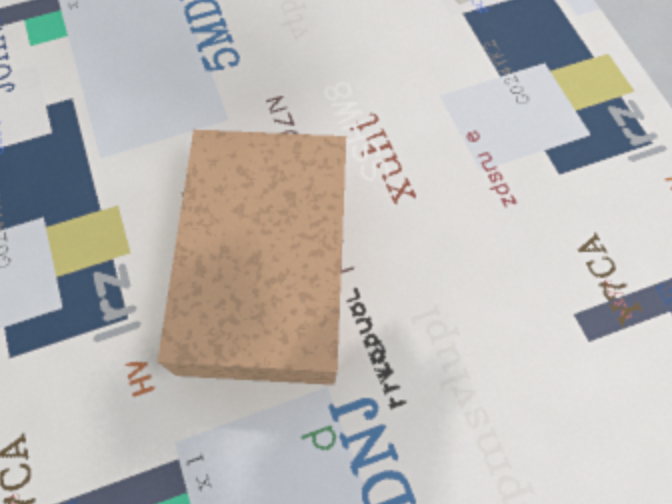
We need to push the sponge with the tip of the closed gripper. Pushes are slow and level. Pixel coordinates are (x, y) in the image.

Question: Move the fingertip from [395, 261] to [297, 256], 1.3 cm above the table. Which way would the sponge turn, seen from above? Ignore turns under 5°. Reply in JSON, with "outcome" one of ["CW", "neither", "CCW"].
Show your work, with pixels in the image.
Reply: In the image, it goes mostly left.
The center of mass is at [262, 254].
The push's line passes through the center of mass.
Pushing left, through the center of mass, slides it with almost no turn.
Answer: {"outcome": "neither"}
